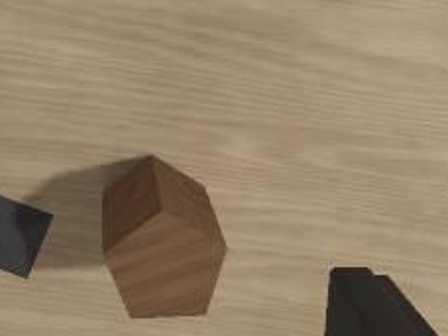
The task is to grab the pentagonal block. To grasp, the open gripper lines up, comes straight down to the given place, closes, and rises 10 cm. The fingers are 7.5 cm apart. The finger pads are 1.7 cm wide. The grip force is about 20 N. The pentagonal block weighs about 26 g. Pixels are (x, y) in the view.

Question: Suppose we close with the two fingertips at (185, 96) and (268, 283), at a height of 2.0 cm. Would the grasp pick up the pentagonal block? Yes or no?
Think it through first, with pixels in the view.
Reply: Way in: clear.
The fingers overlap it by 2.4 cm from their tips.
They only catch its edge, so the first finger pushes it aside.
Answer: No
